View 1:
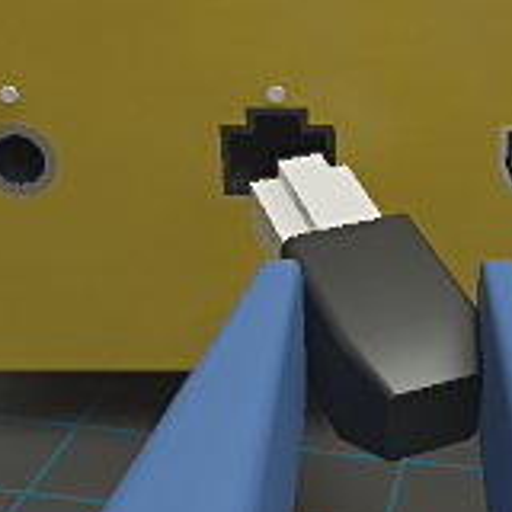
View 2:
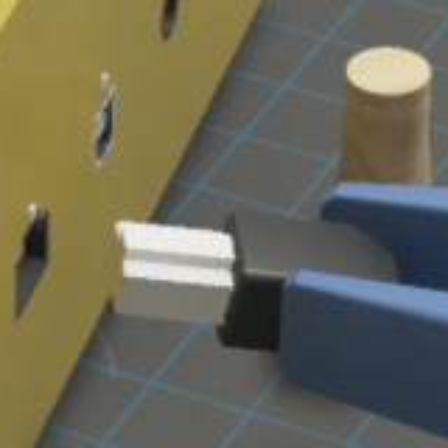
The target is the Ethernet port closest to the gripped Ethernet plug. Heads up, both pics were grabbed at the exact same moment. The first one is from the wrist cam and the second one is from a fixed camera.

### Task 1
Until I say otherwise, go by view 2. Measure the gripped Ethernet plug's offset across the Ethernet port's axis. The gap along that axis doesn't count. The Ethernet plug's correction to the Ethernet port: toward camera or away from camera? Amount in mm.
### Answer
Toward camera, 3 mm.
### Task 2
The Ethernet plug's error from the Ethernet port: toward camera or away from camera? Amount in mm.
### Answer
Away from camera, 3 mm.
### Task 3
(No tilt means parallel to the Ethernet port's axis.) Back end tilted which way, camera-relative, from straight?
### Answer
Away from the camera.
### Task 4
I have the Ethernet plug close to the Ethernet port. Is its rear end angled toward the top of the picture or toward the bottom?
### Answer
Top
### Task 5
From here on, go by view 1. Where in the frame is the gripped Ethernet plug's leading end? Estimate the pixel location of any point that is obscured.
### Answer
[298, 196]
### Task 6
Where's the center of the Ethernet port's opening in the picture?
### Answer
[278, 160]
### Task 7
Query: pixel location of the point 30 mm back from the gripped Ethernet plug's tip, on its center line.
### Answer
[399, 361]
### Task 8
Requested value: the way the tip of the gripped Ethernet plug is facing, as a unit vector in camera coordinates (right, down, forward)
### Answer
[-0.39, -0.56, 0.73]
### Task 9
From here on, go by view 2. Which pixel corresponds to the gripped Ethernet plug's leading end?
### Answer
[115, 267]
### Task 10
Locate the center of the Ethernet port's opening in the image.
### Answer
[32, 264]
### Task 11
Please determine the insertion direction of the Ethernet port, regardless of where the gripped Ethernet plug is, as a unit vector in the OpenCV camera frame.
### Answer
[-0.94, -0.18, 0.27]
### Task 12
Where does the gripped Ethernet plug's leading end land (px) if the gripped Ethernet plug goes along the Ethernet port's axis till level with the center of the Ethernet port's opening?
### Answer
[39, 253]
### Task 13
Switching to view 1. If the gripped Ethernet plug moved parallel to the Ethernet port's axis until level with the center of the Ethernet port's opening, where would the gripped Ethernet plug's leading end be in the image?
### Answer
[304, 164]
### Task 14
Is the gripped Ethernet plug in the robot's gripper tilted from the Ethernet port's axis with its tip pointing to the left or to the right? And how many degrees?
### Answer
left, 25.3 degrees
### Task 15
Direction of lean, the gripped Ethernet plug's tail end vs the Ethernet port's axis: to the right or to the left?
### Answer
right
